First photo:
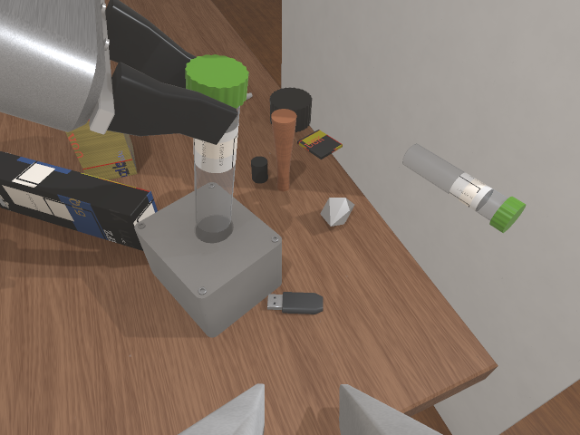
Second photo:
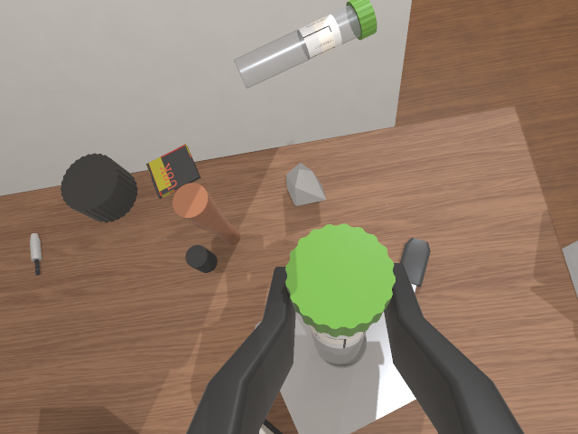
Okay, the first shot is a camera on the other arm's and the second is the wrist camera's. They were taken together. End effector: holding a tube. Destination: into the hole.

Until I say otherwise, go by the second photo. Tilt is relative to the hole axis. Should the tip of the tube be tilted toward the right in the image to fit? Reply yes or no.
yes
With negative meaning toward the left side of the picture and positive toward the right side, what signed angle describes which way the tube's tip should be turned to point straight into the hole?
+3.9°
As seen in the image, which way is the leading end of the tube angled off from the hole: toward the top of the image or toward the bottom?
bottom
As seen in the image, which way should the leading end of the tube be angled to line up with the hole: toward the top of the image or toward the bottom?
top
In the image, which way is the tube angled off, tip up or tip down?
Tip down
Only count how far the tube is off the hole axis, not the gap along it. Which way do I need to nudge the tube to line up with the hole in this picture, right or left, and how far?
Right, 1.4 mm
